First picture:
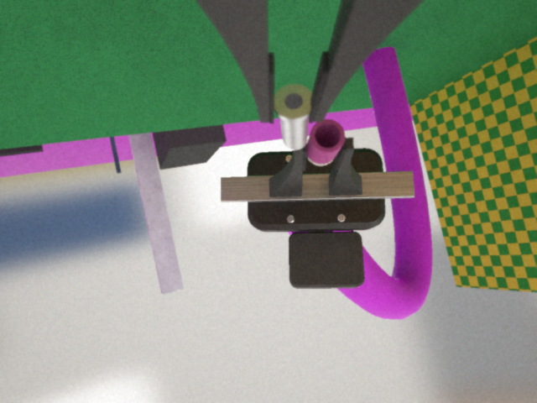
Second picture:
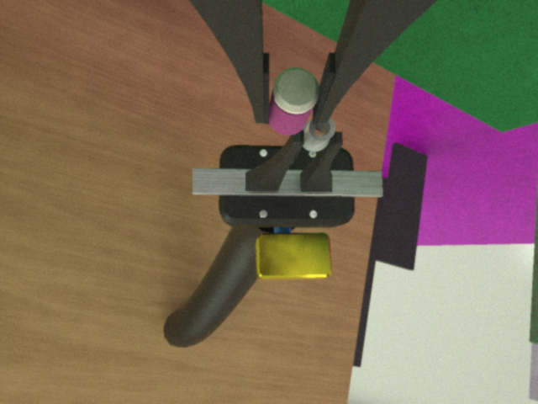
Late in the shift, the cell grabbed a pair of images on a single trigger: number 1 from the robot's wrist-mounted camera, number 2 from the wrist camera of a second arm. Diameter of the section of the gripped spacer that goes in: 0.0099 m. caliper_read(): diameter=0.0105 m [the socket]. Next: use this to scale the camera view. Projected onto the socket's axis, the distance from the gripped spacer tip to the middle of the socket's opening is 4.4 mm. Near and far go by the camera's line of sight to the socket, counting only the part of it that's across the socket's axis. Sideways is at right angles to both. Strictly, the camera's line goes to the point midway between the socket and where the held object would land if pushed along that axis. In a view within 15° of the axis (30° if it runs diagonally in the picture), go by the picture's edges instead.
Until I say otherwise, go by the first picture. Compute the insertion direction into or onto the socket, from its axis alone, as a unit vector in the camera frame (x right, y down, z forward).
[0.01, 0.14, 0.99]
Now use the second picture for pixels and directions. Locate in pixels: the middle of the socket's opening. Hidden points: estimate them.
(287, 116)
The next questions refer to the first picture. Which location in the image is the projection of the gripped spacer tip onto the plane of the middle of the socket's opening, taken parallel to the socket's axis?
(294, 141)
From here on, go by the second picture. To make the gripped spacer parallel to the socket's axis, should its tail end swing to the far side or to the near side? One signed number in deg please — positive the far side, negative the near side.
-11
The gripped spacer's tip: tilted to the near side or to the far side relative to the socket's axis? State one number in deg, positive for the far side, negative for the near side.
-11
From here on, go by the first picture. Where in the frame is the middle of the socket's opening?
(327, 135)
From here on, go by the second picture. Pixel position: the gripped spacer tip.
(322, 127)
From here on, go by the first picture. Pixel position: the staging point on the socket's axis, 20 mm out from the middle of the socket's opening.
(336, 117)
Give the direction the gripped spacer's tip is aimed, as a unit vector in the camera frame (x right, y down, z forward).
[0.08, 0.32, 0.95]
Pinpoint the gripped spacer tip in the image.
(294, 138)
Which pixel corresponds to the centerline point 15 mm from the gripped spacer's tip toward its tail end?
(294, 118)
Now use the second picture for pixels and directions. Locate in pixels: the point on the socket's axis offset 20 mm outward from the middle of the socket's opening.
(281, 133)
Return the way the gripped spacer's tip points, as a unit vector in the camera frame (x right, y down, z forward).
[0.00, 0.04, -1.00]
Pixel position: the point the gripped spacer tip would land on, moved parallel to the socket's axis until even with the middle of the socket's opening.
(324, 123)
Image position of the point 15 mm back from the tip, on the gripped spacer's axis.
(317, 133)
